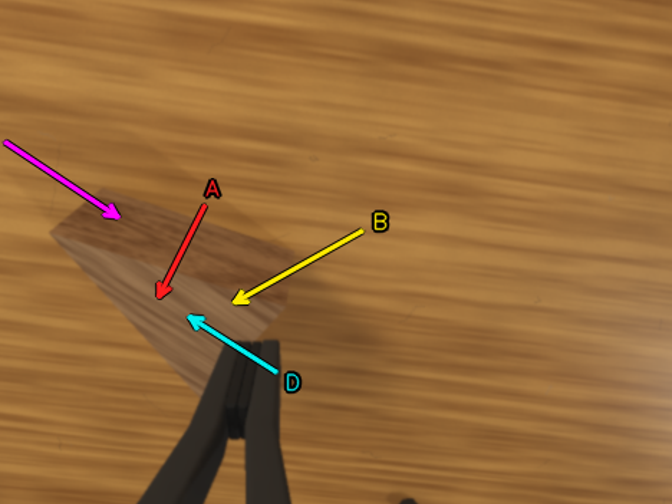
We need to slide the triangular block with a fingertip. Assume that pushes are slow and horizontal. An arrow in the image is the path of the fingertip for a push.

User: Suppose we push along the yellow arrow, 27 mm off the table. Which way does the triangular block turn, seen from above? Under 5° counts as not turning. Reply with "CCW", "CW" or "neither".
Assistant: CW

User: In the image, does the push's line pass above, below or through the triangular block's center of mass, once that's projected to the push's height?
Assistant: Below it

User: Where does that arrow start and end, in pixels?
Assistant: From (361, 231) to (234, 302)
